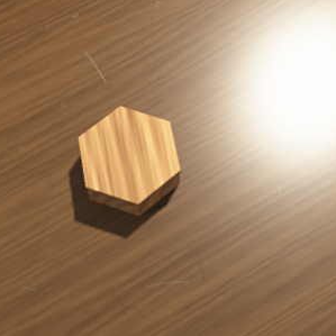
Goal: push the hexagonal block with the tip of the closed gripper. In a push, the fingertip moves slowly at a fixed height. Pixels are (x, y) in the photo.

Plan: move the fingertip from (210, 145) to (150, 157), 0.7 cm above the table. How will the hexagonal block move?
It slides along with almost no turn.
